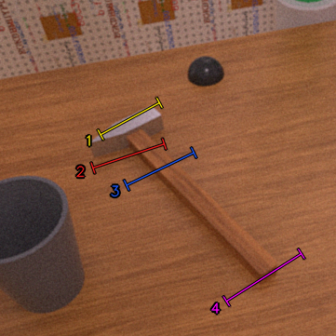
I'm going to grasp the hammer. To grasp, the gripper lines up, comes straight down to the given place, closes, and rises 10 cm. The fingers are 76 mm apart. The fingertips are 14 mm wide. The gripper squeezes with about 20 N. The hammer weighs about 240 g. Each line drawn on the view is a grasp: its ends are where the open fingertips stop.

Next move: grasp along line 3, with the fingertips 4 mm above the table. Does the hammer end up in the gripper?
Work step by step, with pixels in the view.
Open fingertips: [126, 185] and [193, 152]
Way in: clear.
The fingers overlap it by 12 mm from their tips.
Width at the pads: 18 mm
Once gripped, the pads press on it head-on.
Weight: about 240 g
Center of mass: [140, 139], 44 mm horizontally from the middle of where it's gripped
The pads can hold that.
Answer: Yes.
